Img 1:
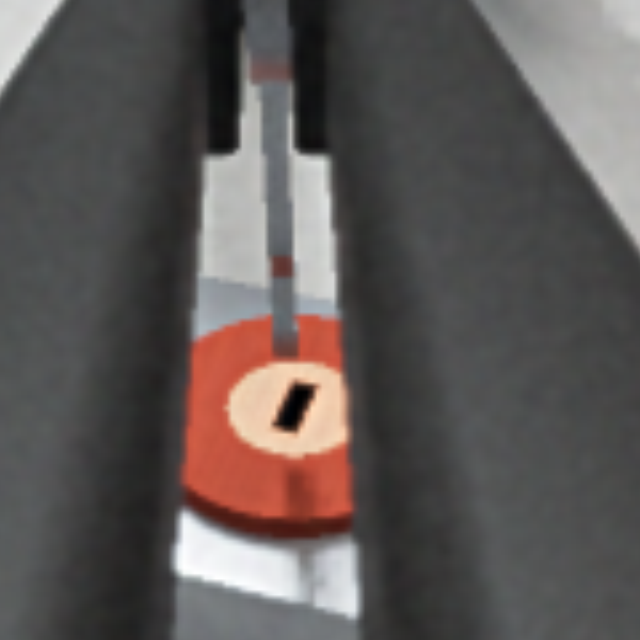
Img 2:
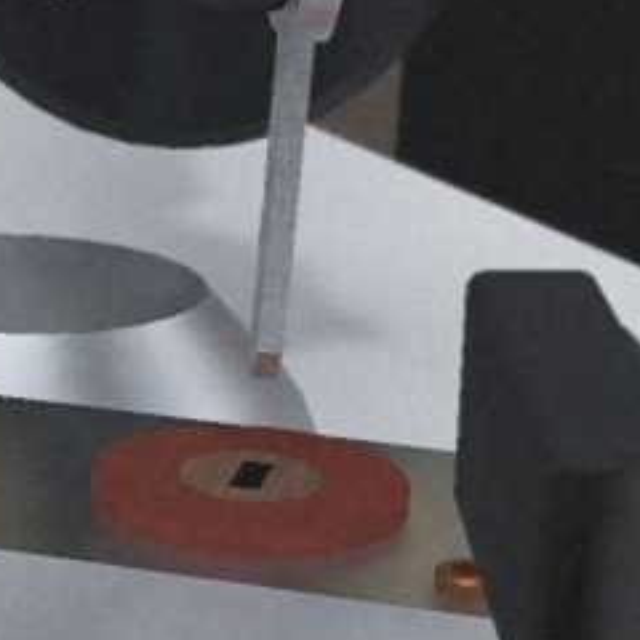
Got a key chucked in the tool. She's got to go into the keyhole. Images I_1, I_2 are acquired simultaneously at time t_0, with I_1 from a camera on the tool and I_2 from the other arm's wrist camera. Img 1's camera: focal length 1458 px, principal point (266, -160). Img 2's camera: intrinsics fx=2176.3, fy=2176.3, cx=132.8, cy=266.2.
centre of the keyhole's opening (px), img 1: (295, 406)
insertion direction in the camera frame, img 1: [0.01, 0.95, 0.32]
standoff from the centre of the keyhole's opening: 8.2 mm
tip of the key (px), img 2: (262, 374)
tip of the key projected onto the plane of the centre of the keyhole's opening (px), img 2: (257, 464)
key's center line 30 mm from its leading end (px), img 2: (296, 28)
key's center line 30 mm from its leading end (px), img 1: (271, 47)
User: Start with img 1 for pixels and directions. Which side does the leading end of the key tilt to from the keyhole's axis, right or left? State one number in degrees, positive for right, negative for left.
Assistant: 2
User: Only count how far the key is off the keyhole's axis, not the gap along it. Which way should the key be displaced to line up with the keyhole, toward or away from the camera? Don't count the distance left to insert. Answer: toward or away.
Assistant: away
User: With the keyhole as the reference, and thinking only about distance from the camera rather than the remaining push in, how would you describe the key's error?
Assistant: Closer to the camera than the target
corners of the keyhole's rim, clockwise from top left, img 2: (244, 460), (274, 464), (258, 490), (227, 486)
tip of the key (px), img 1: (286, 352)
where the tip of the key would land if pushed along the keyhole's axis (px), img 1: (286, 427)
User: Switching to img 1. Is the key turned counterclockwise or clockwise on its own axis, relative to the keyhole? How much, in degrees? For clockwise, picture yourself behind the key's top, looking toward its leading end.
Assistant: counterclockwise, 18°
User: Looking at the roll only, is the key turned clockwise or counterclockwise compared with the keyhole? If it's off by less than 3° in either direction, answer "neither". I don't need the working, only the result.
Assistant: counterclockwise
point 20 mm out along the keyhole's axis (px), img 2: (264, 248)
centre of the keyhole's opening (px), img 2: (251, 475)
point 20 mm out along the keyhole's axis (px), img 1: (294, 220)
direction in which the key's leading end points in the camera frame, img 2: [-0.08, 0.96, 0.26]
